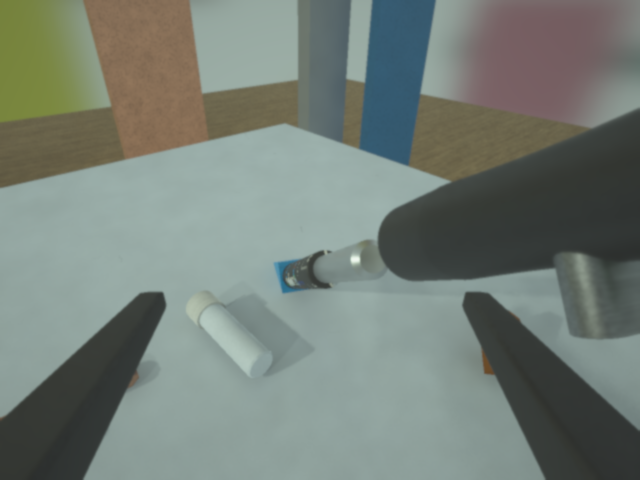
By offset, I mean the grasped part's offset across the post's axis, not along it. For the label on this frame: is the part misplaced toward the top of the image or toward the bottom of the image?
Top
